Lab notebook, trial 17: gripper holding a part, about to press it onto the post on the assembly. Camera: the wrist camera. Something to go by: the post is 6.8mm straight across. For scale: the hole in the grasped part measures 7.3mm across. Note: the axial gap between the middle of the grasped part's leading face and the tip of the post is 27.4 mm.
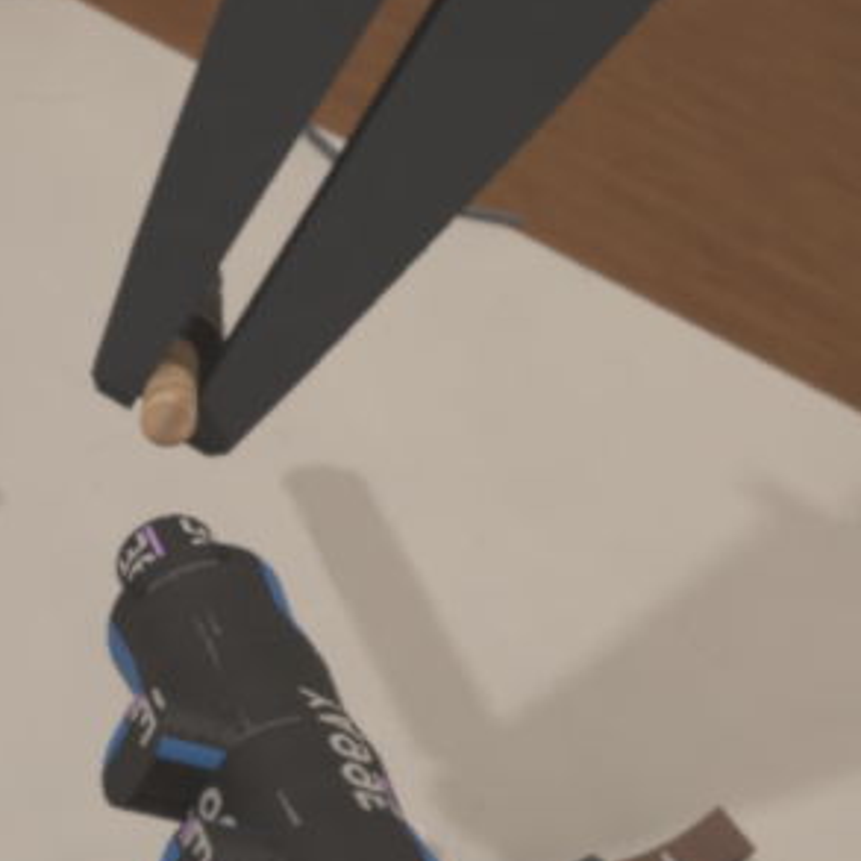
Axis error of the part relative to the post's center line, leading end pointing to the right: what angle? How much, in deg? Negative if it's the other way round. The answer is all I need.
-16
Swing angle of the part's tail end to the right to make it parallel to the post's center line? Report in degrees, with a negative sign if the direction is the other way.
-16
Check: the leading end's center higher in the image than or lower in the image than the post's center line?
Lower
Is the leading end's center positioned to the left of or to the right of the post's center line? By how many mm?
Right, 0.3 mm
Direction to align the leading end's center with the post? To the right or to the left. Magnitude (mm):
Left, 0.3 mm
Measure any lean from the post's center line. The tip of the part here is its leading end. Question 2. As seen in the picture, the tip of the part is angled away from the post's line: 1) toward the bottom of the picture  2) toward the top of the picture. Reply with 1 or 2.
2
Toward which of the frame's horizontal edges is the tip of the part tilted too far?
Toward the top edge
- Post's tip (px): x=167, y=421
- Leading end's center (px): x=166, y=558
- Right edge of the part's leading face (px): x=216, y=549
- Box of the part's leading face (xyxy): [115, 513, 216, 602]
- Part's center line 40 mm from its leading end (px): x=280, y=793
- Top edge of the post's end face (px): x=167, y=400
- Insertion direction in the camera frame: [-0.07, -0.18, 0.98]
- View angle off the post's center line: 11°
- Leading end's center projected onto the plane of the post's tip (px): x=171, y=498
